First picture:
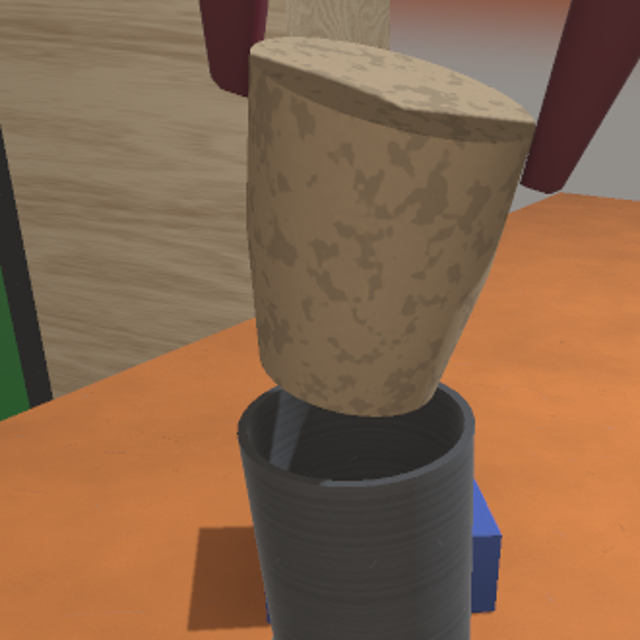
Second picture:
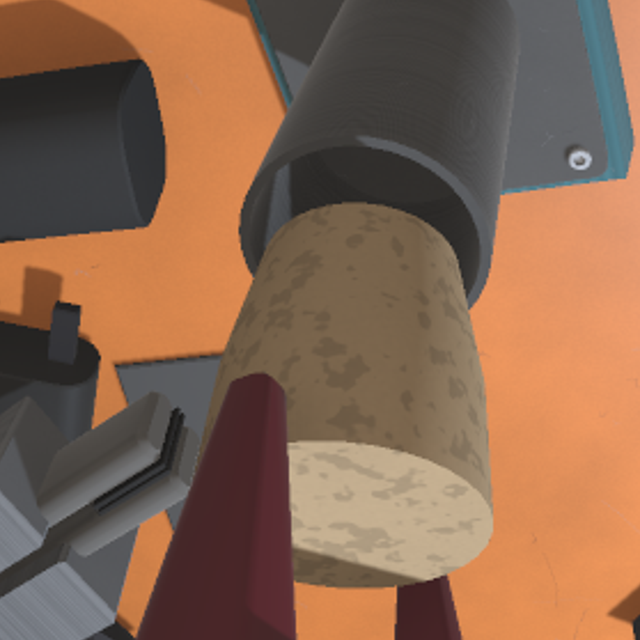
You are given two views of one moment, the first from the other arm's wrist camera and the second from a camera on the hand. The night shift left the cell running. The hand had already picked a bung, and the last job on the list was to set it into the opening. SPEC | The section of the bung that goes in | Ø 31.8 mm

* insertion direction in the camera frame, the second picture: [0.16, -0.73, 0.67]
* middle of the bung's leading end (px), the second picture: [360, 272]
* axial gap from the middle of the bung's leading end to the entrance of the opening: 8 mm
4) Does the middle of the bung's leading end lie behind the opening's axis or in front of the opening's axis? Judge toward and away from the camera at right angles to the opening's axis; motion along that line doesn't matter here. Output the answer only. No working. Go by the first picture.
behind
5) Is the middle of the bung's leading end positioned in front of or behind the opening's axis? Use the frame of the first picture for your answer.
behind
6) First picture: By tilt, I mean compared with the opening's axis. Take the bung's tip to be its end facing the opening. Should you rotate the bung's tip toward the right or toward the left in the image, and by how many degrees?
Toward the right, 13°
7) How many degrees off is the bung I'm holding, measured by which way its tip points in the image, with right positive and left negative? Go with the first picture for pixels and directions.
-13°
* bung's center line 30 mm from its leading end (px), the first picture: [387, 147]
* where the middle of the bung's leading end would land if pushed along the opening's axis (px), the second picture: [370, 239]
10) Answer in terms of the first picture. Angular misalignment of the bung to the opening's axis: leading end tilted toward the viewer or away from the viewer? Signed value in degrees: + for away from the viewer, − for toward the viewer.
3
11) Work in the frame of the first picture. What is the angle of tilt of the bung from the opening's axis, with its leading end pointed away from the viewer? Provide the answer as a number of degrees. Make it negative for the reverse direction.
3
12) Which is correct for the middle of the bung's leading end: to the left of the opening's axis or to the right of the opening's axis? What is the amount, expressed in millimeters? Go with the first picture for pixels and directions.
0 mm
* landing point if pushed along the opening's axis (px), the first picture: [353, 415]
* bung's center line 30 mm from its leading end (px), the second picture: [344, 471]
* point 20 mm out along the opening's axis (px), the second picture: [335, 341]
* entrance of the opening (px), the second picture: [363, 247]
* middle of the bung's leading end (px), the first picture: [349, 367]
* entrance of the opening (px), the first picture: [357, 421]
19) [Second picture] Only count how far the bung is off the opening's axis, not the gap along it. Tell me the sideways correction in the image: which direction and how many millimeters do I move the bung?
Left, 1 mm
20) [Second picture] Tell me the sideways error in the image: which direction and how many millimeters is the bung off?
Right, 1 mm
